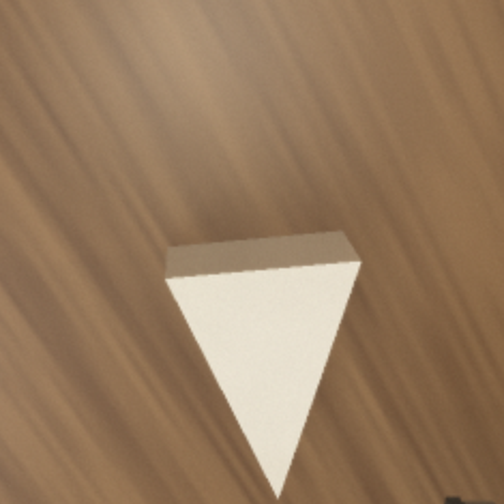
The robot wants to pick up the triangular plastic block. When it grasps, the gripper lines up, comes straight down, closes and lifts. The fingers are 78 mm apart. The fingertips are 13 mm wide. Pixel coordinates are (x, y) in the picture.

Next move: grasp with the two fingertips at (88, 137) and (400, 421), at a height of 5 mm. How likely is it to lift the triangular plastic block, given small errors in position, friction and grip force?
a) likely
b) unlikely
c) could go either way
c
